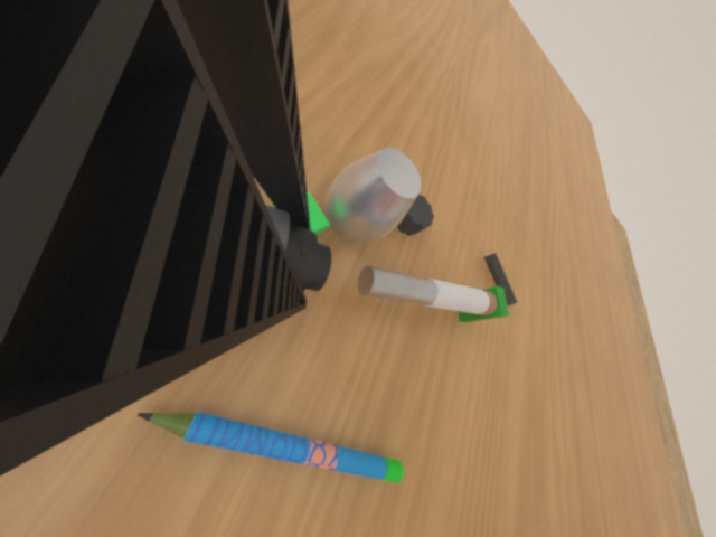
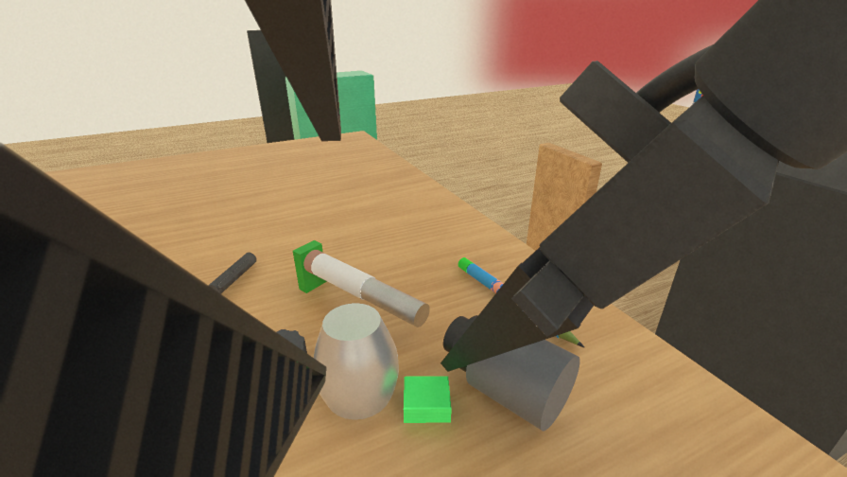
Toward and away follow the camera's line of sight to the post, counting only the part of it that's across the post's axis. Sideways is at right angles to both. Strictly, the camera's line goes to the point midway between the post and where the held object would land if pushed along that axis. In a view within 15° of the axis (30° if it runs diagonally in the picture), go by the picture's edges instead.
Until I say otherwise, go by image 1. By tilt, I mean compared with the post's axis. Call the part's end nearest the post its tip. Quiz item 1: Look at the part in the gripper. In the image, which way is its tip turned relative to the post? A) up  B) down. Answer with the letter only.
B

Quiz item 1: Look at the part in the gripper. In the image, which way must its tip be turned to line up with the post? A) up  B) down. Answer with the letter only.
A

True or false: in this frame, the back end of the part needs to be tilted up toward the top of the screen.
False

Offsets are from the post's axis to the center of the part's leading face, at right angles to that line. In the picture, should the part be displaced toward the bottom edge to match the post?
Yes
